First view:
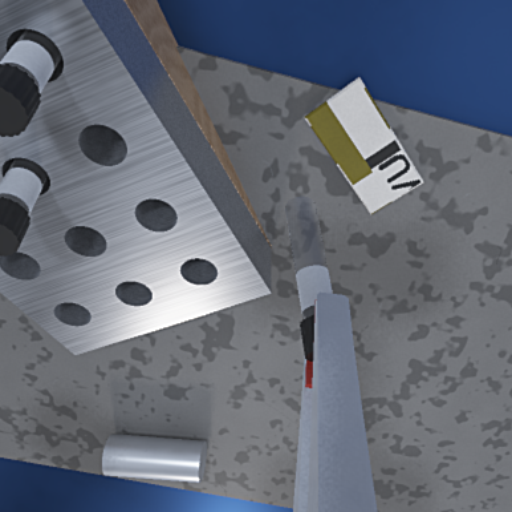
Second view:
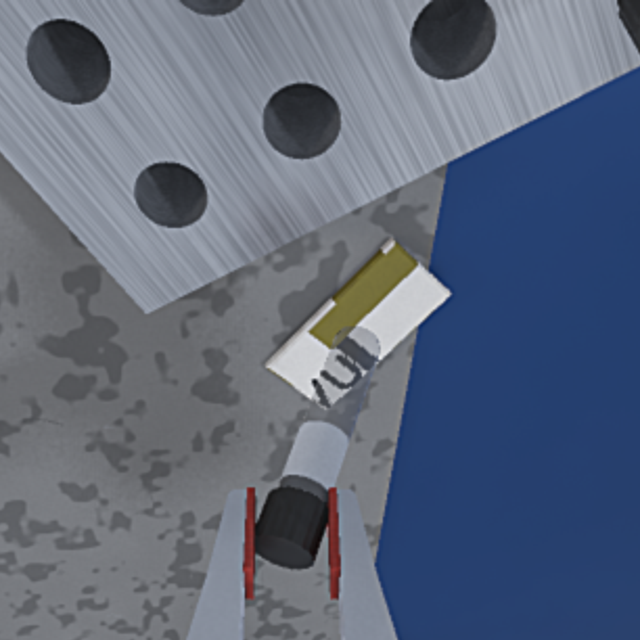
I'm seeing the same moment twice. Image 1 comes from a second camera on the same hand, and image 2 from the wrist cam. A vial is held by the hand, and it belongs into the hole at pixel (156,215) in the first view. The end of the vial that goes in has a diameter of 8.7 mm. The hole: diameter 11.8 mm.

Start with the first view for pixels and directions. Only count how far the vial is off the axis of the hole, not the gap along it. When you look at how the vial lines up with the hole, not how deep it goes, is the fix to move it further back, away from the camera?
Yes
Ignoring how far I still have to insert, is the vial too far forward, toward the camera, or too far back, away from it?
It's too far forward.
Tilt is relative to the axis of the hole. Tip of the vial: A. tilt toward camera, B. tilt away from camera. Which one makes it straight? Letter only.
B
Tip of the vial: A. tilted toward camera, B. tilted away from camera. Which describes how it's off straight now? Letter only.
A
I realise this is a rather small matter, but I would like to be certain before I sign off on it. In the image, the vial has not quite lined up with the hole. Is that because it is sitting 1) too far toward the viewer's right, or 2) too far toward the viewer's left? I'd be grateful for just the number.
1
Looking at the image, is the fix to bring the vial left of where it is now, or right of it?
The fix is to bring it left.
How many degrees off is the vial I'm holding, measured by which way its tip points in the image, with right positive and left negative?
-10°
